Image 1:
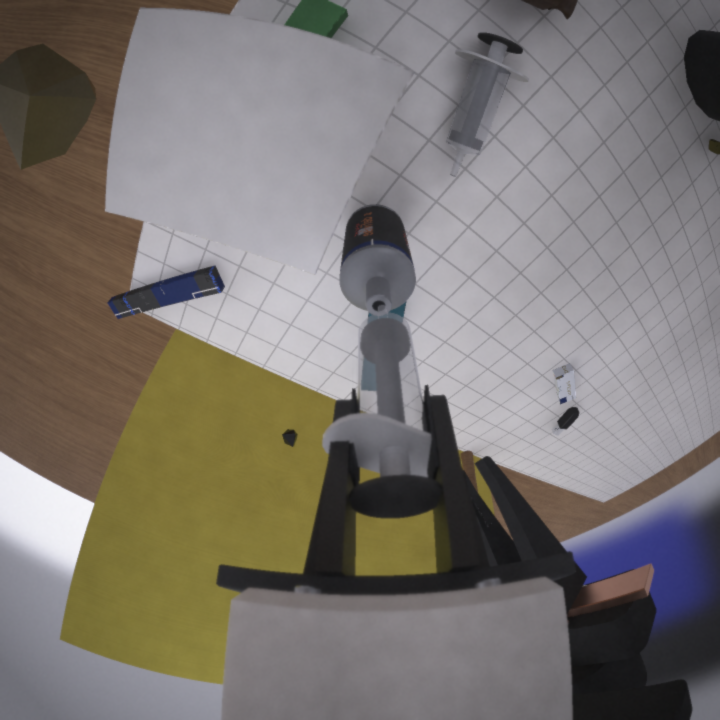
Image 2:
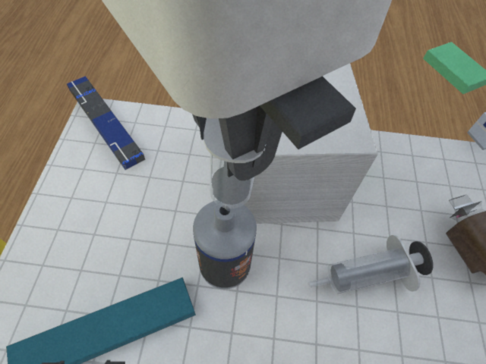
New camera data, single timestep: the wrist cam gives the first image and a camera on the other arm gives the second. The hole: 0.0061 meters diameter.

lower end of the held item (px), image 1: (382, 308)
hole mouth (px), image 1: (378, 306)
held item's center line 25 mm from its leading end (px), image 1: (385, 345)
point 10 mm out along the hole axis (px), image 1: (379, 319)
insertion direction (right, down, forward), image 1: [0.02, -0.72, 0.69]
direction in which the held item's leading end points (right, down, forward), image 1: [0.01, -0.69, 0.72]
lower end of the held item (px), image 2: (228, 207)
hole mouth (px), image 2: (224, 210)
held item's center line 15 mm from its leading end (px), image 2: (230, 193)
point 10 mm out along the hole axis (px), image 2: (224, 201)
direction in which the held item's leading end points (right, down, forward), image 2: [-0.08, 0.54, 0.84]
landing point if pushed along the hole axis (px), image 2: (228, 211)
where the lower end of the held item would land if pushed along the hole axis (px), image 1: (381, 303)

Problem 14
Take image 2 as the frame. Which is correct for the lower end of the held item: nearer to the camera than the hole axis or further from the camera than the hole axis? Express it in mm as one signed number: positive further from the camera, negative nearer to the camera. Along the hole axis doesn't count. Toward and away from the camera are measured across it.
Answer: 0

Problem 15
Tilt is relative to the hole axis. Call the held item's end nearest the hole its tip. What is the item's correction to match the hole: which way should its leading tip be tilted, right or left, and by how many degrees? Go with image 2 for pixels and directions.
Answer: Right, 3 degrees

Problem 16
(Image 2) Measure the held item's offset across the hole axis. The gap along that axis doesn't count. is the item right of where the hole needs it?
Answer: yes

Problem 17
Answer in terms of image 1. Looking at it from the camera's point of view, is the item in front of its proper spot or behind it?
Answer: front

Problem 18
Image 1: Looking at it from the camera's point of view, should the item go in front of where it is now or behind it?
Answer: behind
